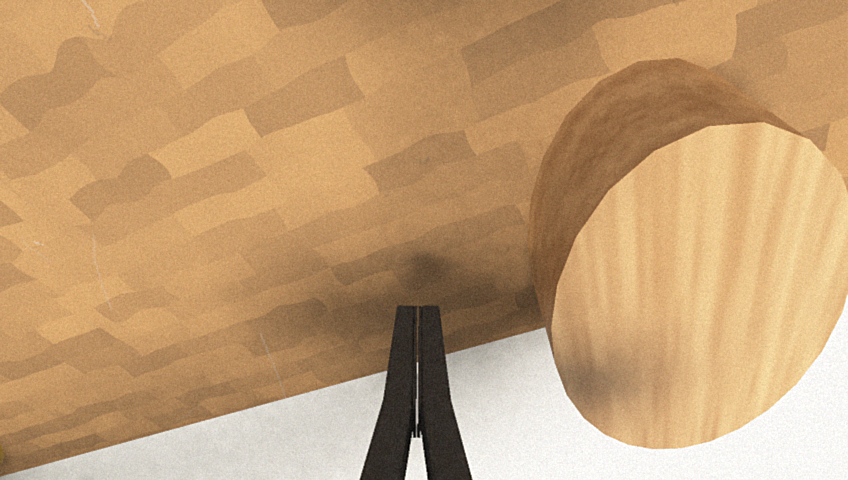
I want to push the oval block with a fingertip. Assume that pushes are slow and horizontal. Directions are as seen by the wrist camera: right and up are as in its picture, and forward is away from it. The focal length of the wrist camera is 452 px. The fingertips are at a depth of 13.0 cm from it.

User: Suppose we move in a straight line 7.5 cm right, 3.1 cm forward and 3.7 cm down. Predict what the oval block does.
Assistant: It slides, and turns counterclockwise by about 20° (seen from above).

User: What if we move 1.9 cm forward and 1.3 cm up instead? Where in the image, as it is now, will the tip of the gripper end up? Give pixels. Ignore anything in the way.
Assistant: (418, 274)

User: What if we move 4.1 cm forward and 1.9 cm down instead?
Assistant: (419, 355)

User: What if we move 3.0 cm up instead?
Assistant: (417, 221)
